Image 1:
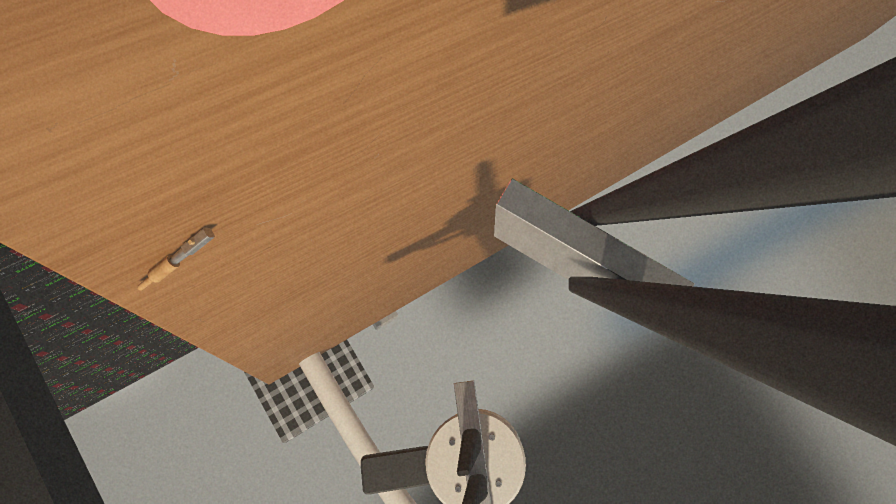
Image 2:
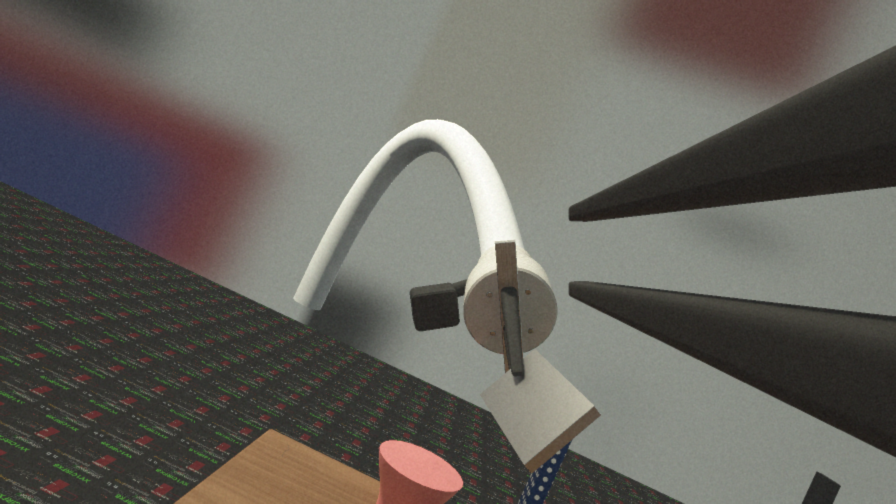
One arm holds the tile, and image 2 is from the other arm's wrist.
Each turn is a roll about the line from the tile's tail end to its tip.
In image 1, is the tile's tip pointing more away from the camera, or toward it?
Away

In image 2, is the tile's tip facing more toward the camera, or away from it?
Toward

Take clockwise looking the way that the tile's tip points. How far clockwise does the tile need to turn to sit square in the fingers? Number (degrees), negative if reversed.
-31
